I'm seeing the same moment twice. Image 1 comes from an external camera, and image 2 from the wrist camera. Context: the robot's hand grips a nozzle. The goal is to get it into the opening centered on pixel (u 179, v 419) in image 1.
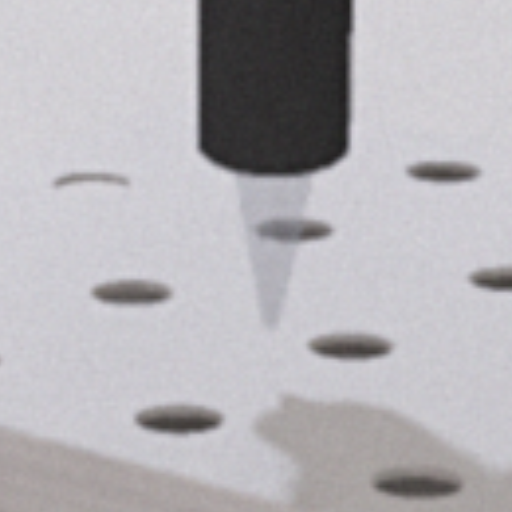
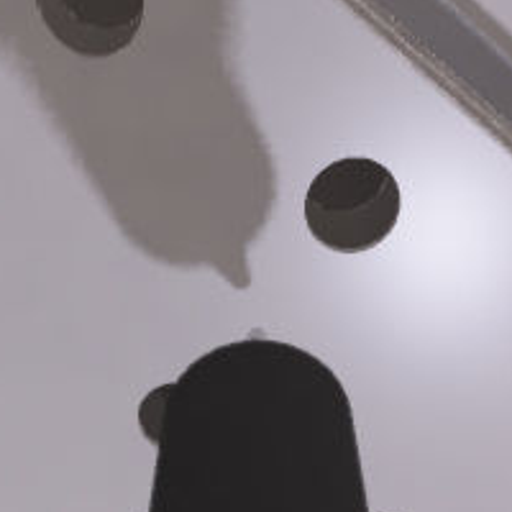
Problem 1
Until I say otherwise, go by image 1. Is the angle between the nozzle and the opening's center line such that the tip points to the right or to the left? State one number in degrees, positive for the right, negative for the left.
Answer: 0

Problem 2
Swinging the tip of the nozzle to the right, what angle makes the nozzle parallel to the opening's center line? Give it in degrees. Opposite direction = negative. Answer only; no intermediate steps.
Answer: 0

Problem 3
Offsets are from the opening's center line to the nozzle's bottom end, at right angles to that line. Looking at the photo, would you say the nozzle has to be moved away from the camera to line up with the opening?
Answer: No

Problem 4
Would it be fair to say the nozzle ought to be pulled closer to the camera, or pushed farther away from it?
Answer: pulled

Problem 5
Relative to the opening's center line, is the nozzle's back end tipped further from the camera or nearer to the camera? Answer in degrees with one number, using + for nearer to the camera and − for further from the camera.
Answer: 4

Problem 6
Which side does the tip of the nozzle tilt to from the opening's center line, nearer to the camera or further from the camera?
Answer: Further

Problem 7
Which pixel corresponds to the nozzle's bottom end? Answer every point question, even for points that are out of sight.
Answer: (270, 325)

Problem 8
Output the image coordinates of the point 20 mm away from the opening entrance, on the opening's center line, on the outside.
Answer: (179, 280)

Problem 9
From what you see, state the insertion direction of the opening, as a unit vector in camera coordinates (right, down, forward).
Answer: [0.01, 0.95, 0.32]

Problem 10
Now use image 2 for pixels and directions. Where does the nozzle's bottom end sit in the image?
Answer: (256, 335)

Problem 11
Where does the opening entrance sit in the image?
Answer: (352, 206)

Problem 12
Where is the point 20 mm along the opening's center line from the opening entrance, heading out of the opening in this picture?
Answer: (366, 270)

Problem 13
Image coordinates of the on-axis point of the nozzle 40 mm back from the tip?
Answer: (257, 492)

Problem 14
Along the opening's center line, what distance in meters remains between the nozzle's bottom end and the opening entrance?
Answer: 0.0091 m

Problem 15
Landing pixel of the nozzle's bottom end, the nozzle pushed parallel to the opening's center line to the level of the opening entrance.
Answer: (256, 305)

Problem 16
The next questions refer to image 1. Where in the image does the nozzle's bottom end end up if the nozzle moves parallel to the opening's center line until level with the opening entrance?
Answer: (270, 387)
